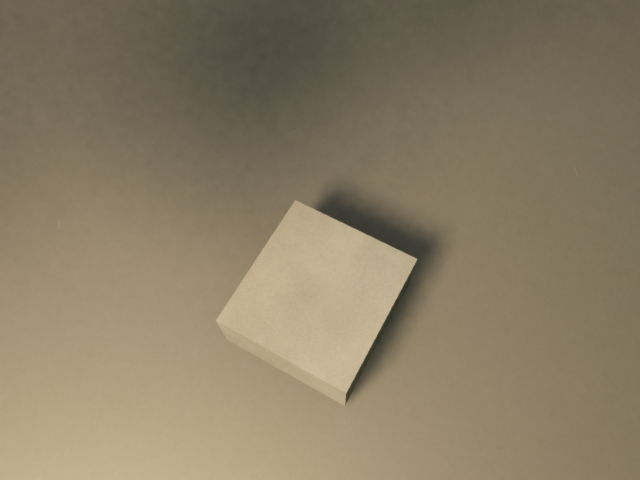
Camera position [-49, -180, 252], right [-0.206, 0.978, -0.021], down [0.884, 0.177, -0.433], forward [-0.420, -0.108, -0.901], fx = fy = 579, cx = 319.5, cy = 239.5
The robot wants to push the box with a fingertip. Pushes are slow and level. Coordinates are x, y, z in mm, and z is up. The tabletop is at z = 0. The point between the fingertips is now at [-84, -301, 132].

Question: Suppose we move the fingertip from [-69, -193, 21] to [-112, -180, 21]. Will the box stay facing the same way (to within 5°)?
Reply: No.
